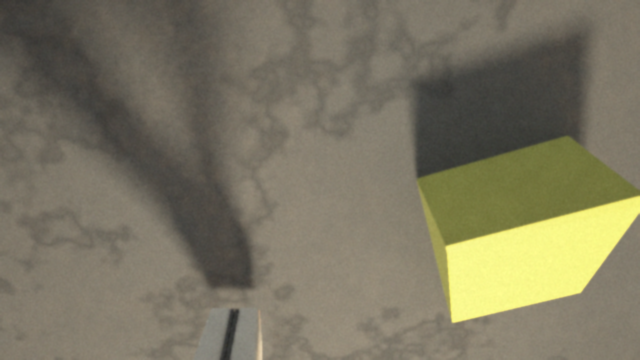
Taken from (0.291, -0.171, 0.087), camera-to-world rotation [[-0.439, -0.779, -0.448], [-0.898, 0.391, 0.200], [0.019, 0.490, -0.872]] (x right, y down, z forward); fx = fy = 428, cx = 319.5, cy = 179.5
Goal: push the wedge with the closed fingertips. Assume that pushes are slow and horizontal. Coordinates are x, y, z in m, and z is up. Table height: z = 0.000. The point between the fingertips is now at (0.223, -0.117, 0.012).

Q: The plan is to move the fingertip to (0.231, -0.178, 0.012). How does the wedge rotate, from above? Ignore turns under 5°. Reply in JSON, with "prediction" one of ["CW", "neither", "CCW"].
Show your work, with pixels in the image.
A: The push goes from (237, 329) to (463, 214).
In the image, it goes mostly right.
The center of mass is at (513, 238). Projected to the push's height, it's at (518, 246).
The push's line passes above the center of mass.
Pushing right, above the center of mass, turns it clockwise.
Answer: {"prediction": "CW"}
